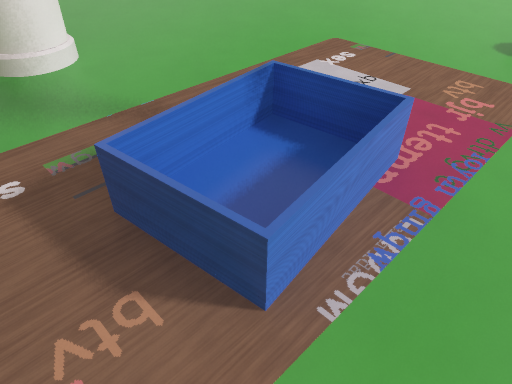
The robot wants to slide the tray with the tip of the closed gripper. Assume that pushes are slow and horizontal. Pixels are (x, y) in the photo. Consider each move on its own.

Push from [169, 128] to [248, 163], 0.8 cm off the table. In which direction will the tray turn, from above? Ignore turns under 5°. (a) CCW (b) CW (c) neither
c

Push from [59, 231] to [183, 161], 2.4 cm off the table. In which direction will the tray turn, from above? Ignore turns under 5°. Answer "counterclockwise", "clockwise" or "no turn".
clockwise

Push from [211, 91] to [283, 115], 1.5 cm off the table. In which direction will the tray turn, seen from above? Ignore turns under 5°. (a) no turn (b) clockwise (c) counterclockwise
b

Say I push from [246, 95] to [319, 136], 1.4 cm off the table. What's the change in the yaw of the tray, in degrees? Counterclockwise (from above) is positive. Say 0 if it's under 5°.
-35

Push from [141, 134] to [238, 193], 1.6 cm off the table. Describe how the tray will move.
It slides, and turns counterclockwise by about 35° (seen from above).
